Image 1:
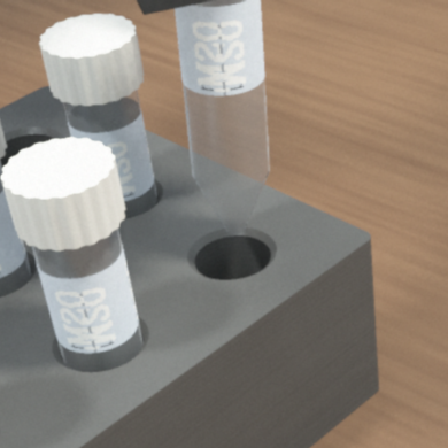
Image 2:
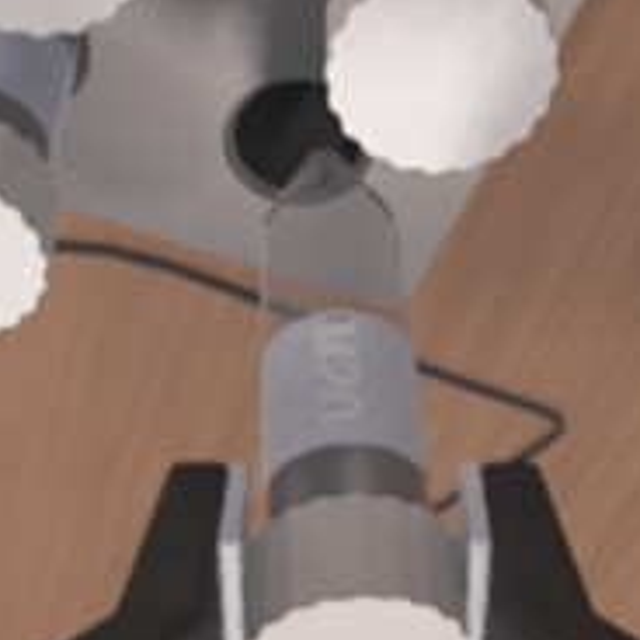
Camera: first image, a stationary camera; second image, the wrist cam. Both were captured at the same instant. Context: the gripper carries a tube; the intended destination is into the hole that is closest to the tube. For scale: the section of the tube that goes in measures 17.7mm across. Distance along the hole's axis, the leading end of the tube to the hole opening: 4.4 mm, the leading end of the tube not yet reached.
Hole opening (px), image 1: x=232, y=252
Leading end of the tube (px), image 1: x=235, y=229
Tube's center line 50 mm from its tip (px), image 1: x=219, y=29
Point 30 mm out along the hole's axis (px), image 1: x=215, y=142
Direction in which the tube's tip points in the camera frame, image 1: [0.01, 0.78, 0.63]
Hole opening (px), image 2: x=298, y=143
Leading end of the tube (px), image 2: x=324, y=162
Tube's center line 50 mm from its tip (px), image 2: x=342, y=436
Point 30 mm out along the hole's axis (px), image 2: x=295, y=283
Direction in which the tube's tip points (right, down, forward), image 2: [-0.06, -0.74, 0.67]
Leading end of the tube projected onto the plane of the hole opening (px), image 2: x=324, y=143
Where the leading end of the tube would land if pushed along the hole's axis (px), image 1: x=237, y=244
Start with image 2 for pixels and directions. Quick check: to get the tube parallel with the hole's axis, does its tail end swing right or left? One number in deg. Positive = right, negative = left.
-2
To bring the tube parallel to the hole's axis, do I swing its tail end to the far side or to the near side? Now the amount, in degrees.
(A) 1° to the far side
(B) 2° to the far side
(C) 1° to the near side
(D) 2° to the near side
D
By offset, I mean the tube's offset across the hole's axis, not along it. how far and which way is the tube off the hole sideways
3.5 mm right
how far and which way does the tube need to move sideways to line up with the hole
3.5 mm left
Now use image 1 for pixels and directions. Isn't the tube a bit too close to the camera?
No
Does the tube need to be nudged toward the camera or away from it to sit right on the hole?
Toward it
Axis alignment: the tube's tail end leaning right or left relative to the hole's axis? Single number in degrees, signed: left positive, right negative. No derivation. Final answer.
-3
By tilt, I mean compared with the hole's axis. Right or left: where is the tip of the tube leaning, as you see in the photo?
left
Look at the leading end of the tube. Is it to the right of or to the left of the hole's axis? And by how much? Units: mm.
Right, 1.6 mm
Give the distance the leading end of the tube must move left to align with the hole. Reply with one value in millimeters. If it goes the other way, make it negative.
1.6
